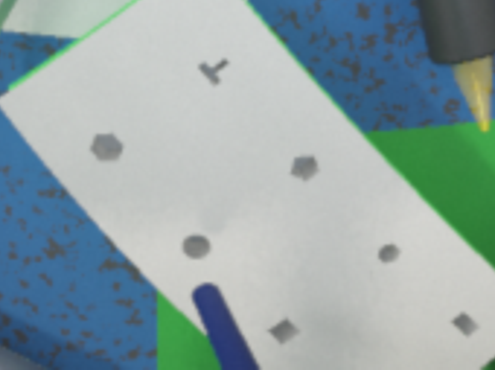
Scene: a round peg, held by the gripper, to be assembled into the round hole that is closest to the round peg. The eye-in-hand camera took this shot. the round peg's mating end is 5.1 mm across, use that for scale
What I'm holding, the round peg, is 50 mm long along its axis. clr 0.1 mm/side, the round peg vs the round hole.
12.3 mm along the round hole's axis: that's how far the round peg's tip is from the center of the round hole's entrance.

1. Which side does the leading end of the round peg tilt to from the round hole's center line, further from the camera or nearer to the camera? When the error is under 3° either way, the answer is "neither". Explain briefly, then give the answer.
Leading end at (205, 292)
20 mm back along its center line: (237, 361)
If it were straight, that would be at (208, 344)
The difference has a component of 20.1 px further from the camera
At about 5.28 px/mm, that's 20.1 / 5.28 = 3.8 mm
Its rear end leans asin(3.8 / 20) = 11° that way, so its leading end points nearer to the camera
Answer: Nearer
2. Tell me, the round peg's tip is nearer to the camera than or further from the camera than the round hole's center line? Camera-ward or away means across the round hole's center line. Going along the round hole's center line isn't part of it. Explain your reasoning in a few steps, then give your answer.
Leading end at (205, 292), round hole at (196, 246)
Gap along the axis ≈ 12.3 mm
Pushed straight in, it lands at (203, 266)
Its miss has a component of 19.9 px further from the camera
Scale that way ≈ 4.61 px/mm
Offset = 19.9 / 4.61 = 4.3 mm
Answer: Further
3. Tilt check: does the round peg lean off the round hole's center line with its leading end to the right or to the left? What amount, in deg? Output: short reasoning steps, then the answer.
Leading end at (205, 292)
20 mm back along its center line: (237, 361)
If it were straight, that would be at (208, 344)
The difference has a component of 28.0 px to the right
At about 7.06 px/mm, that's 28.0 / 7.06 = 4.0 mm
Its rear end leans asin(4.0 / 20) = 12° that way, so its leading end points to the left
Answer: 12° left
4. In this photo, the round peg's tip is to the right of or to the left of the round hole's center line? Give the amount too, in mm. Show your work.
Leading end at (205, 292), round hole at (196, 246)
Gap along the axis ≈ 12.3 mm
Pushed straight in, it lands at (203, 266)
Its miss has a component of 6.3 px to the right
Scale that way ≈ 5.54 px/mm
Offset = 6.3 / 5.54 = 1.1 mm
Answer: 1.1 mm right
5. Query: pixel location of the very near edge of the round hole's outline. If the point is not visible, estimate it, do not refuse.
(195, 234)
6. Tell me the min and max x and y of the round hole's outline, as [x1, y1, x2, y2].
[181, 234, 211, 259]
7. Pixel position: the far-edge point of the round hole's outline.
(196, 259)
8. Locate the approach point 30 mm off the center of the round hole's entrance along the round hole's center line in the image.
(199, 314)
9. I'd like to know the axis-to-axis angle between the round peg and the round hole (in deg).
16
